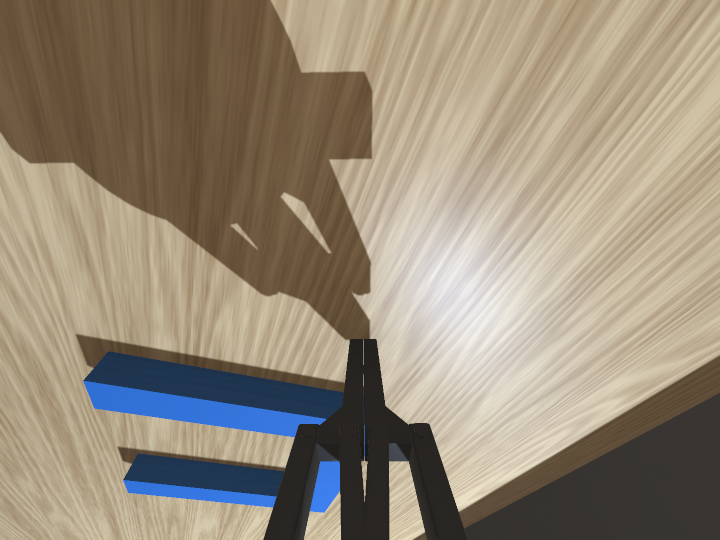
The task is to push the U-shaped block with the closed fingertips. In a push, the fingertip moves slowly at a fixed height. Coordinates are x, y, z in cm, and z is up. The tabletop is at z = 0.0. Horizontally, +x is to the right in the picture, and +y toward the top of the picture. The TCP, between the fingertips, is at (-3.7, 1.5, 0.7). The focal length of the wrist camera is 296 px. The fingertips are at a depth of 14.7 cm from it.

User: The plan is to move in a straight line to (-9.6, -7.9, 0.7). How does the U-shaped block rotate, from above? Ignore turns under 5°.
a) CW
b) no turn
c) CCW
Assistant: b

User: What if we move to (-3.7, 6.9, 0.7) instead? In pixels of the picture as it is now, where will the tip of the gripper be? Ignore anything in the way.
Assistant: (364, 259)

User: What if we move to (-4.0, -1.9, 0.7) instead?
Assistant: (356, 388)

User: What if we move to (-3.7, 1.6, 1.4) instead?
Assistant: (363, 358)

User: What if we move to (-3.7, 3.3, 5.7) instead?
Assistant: (364, 436)

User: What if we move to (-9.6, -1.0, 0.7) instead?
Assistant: (254, 378)
